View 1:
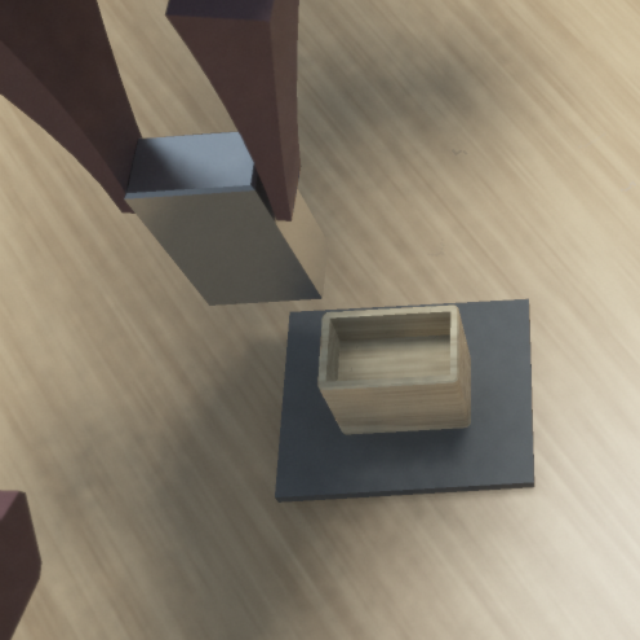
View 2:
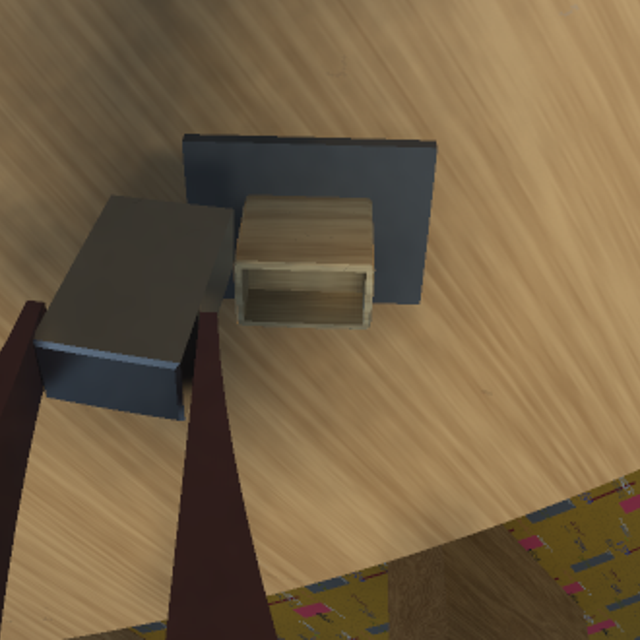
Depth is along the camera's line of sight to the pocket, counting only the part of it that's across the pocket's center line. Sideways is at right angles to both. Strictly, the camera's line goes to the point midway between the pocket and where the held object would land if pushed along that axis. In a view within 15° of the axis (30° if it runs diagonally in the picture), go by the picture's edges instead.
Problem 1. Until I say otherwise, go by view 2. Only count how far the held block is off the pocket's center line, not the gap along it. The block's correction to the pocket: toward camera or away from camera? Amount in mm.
Away from camera, 13.6 mm.
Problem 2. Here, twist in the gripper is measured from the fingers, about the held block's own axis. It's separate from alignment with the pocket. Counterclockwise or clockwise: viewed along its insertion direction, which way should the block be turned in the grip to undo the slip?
It should be turned clockwise in the grip.
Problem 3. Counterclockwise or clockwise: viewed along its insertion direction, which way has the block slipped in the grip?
It has slipped counterclockwise in the grip.
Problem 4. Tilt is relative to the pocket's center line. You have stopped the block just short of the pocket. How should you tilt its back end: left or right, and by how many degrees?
Right, 5°
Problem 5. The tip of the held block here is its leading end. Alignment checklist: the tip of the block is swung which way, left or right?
right
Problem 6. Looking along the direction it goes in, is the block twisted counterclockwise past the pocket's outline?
No.
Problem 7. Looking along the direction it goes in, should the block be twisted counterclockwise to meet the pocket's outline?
Yes.
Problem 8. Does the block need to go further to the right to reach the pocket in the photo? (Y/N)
Y
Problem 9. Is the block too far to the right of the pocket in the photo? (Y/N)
N
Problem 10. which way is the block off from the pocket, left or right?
left
